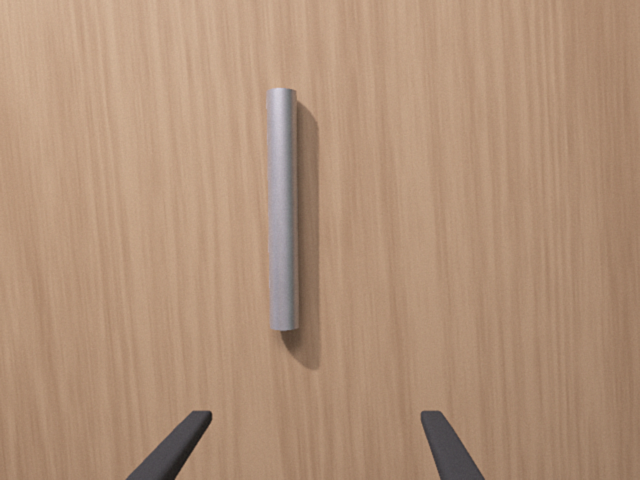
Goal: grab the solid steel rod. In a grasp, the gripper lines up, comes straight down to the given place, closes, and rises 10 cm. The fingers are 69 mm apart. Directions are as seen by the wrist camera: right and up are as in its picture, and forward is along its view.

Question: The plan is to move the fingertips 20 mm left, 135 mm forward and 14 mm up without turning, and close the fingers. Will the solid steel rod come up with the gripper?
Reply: No.

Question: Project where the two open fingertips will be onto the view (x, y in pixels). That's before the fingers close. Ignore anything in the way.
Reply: (226, 314) and (341, 313)
